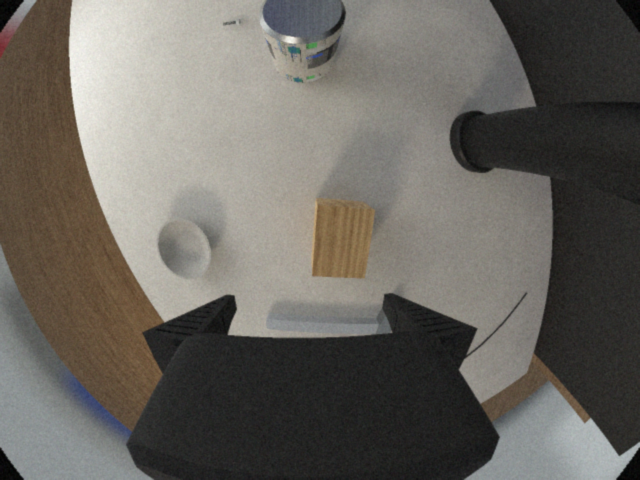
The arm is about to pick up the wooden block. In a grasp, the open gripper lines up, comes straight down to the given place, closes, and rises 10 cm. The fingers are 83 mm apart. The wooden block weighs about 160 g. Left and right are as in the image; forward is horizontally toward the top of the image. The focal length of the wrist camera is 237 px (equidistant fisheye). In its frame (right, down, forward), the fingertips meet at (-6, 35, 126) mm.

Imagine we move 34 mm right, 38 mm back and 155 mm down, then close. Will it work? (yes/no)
yes
